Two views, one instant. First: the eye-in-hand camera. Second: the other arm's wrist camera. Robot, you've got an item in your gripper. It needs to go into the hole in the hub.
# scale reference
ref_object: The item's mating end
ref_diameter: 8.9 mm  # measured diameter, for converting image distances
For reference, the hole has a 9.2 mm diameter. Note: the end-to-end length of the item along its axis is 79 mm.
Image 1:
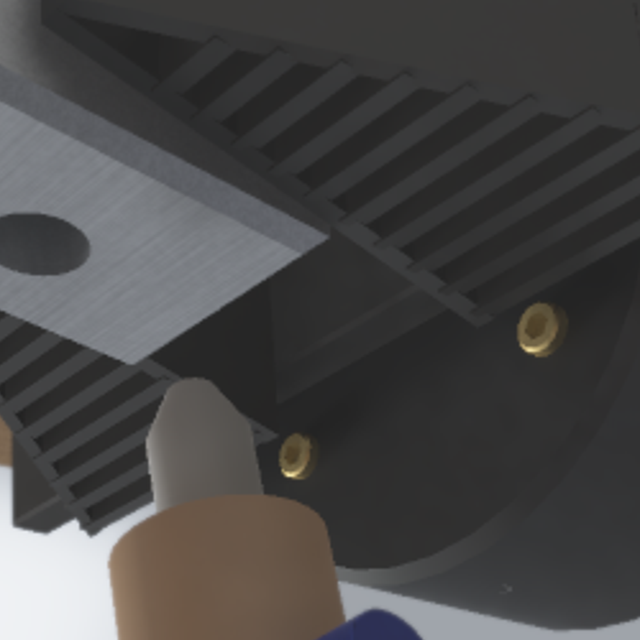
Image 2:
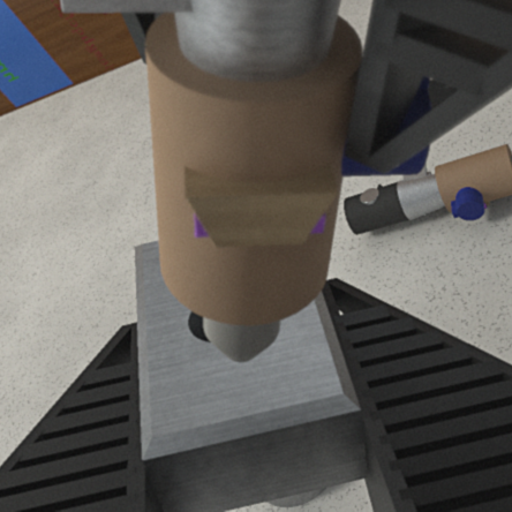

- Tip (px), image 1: (190, 392)
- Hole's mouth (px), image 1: (35, 245)
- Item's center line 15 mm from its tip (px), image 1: (217, 544)
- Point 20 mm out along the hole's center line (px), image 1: (13, 456)
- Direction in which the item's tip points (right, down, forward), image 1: [-0.17, -0.86, 0.49]
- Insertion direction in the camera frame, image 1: [0.02, -0.90, 0.43]
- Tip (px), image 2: (240, 347)
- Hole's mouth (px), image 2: (219, 317)
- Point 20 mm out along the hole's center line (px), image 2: (191, 211)
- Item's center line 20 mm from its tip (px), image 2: (246, 229)
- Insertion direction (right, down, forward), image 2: [0.15, 0.79, 0.59]
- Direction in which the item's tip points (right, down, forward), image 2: [-0.04, 0.75, 0.66]
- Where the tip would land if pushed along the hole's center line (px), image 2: (252, 397)
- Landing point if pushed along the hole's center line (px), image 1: (195, 297)

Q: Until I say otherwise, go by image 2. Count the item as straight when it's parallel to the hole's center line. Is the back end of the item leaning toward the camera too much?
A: Yes

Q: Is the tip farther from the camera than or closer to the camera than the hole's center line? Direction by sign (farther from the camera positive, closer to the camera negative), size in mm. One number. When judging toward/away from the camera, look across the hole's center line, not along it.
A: -15

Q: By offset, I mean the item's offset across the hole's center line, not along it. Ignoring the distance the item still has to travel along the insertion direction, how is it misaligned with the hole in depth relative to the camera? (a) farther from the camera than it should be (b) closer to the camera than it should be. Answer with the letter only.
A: b

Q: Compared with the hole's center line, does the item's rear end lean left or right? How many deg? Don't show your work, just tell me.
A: 10 degrees right
